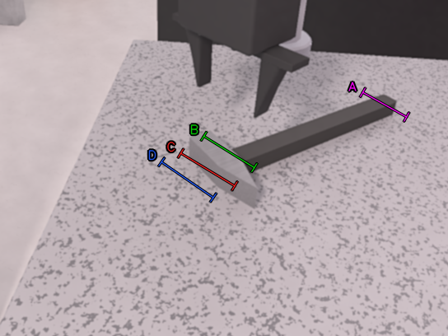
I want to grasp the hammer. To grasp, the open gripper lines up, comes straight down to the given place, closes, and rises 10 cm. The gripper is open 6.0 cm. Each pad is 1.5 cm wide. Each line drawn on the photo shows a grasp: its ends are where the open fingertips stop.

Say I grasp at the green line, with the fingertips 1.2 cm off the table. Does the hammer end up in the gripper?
Yes
